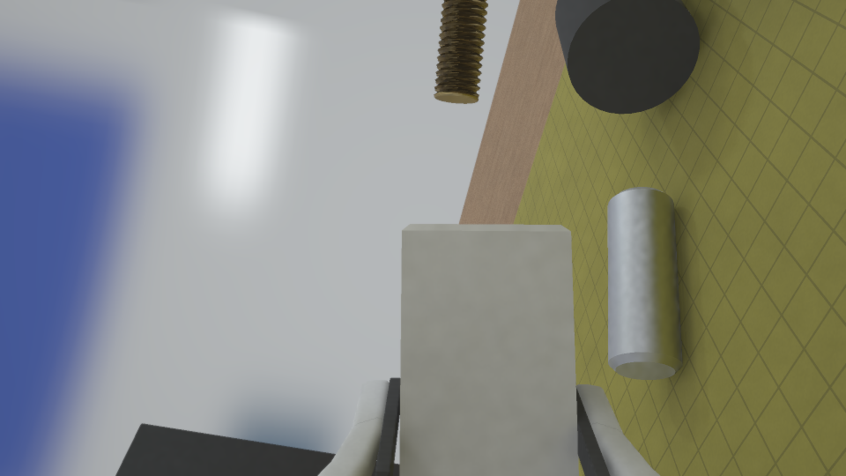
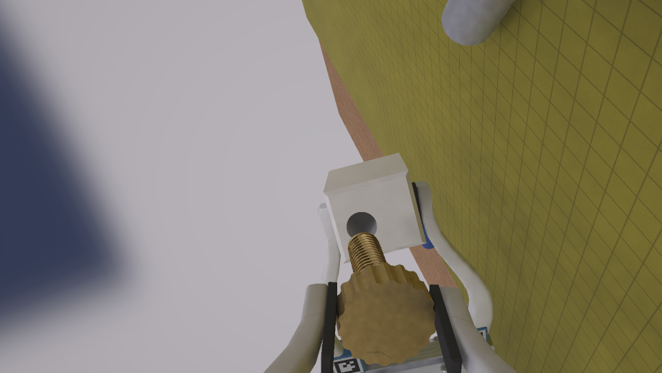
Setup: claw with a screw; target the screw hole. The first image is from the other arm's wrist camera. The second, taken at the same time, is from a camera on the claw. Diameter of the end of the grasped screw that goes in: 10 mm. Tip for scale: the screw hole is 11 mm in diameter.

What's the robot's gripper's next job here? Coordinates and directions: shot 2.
Swing the screw's tail end 7° to the left and 10° nearer to the camera, pivoting on its tip. Shift the screw 2.4 mm further from the camera. Then slide it straight in.
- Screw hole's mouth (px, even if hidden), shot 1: (453, 234)
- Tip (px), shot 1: (456, 99)
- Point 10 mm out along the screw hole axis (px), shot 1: (453, 186)
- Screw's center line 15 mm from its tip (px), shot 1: (462, 29)
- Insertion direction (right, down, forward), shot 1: [0.00, 0.99, -0.17]
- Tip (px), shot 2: (363, 246)
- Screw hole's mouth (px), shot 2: (361, 226)
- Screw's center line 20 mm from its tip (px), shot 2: (374, 280)
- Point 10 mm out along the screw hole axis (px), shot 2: (362, 234)
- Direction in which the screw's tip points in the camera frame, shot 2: [-0.09, -0.36, 0.93]
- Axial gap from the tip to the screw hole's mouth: 29.5 mm
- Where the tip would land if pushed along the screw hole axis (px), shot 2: (362, 220)
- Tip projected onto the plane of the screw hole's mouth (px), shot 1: (456, 235)
